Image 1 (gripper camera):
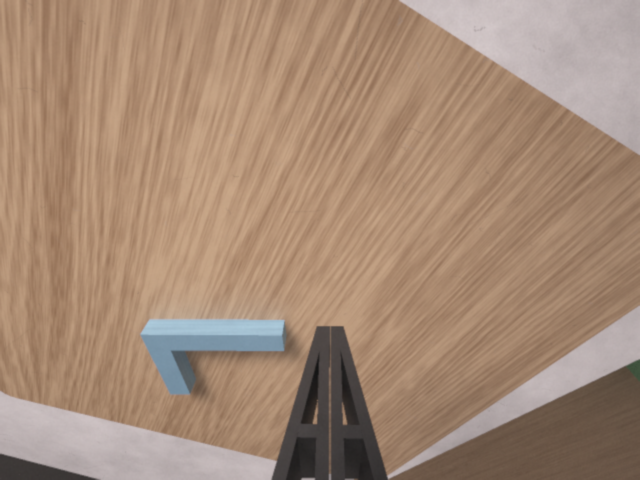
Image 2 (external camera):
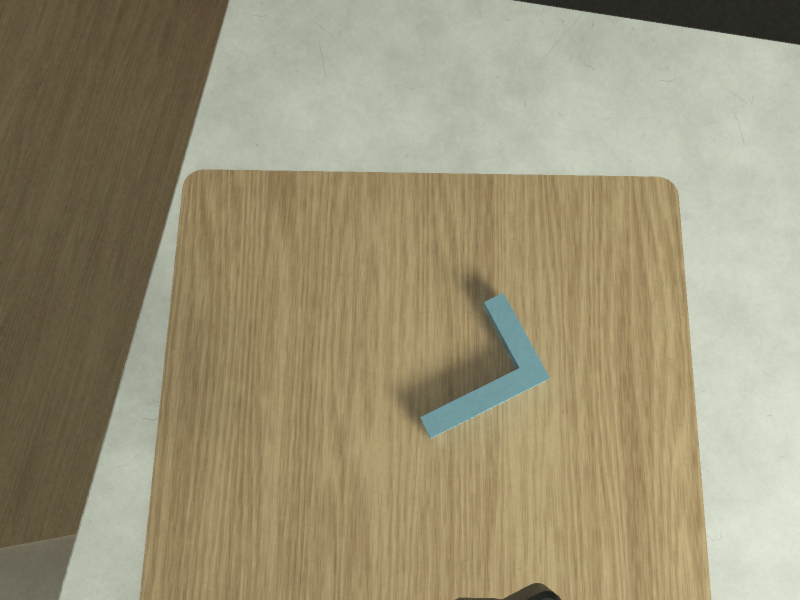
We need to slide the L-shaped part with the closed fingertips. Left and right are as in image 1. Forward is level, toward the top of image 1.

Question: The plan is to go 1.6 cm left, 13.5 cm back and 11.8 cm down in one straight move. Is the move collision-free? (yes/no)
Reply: no
